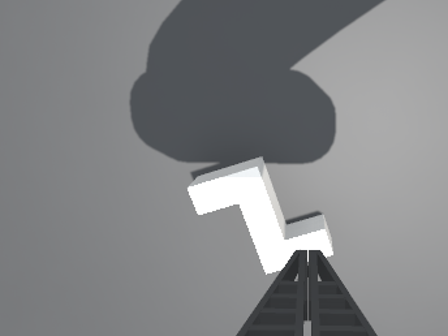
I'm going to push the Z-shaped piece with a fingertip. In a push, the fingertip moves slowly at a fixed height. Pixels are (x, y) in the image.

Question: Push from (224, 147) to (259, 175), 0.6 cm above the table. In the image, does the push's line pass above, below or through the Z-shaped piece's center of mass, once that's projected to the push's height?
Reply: Above it

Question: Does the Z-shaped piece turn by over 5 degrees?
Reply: Yes
